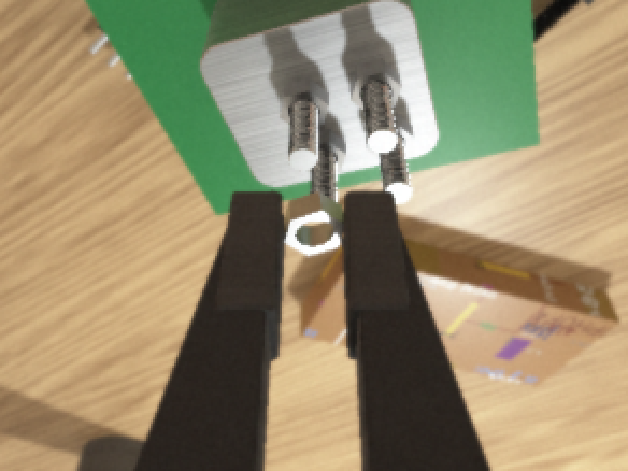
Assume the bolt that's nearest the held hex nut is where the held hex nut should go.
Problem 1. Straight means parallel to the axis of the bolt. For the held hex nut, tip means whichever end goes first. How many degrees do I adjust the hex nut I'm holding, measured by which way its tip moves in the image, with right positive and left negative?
7°
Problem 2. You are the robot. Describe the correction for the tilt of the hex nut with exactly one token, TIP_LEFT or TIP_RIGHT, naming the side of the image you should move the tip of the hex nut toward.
TIP_RIGHT
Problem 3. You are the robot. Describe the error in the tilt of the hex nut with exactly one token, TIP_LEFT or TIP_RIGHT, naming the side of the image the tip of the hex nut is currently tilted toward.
TIP_LEFT
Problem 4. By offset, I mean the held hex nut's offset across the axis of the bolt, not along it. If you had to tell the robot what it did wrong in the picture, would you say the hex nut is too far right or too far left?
I'd say it's too far right.
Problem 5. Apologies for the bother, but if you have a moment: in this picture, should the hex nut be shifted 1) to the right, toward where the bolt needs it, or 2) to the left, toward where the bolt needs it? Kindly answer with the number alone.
2
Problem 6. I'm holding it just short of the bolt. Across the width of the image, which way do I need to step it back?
To the left.
